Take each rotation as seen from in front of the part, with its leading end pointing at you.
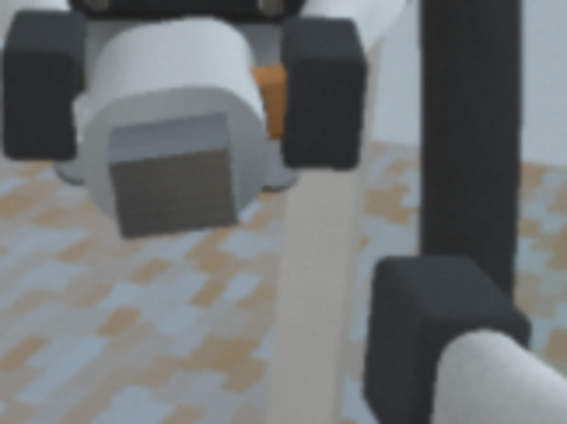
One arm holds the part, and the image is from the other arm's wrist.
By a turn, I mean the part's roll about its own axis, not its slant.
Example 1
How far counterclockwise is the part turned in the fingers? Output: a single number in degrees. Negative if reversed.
9.9

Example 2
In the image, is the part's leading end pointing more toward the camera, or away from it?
Toward

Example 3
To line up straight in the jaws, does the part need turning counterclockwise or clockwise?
Clockwise
